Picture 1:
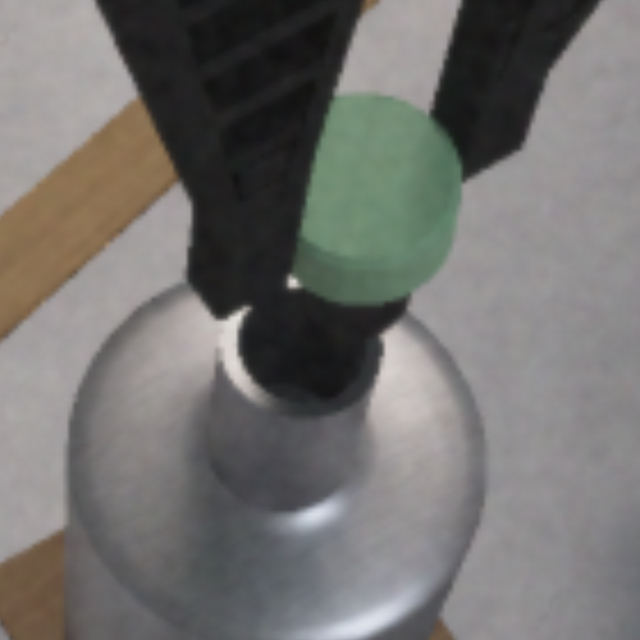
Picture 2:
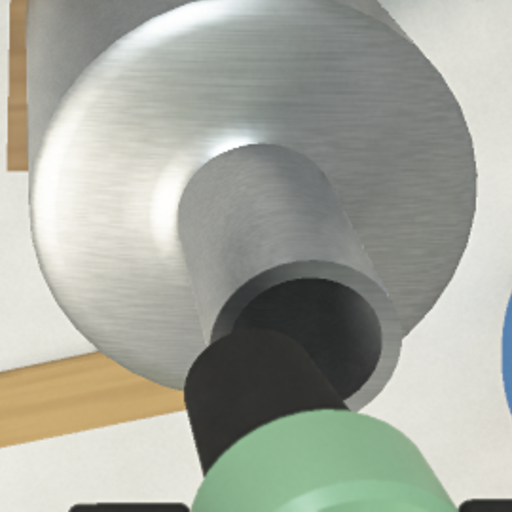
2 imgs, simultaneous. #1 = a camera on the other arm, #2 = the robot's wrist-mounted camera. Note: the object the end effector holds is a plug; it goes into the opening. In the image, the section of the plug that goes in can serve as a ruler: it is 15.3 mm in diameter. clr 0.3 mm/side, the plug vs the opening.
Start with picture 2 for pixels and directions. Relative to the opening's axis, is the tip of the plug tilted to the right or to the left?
left

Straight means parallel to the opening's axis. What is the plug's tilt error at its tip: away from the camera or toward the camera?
The tip is off by 2.0° toward the camera.

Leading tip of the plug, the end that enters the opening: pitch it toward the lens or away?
Away

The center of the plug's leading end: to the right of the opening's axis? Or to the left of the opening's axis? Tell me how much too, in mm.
6.6 mm left

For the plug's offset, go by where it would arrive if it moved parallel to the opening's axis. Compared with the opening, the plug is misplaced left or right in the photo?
Left
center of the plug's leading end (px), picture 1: (355, 288)
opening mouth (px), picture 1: (301, 343)
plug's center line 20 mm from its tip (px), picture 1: (360, 217)
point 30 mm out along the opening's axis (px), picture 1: (327, 226)
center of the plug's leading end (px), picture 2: (249, 387)
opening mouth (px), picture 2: (305, 346)
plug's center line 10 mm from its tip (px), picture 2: (278, 448)
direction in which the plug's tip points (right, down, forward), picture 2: [-0.11, -0.33, 0.94]
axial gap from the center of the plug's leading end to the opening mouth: 7.5 mm
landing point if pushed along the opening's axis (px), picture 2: (237, 346)
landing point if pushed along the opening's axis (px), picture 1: (348, 316)
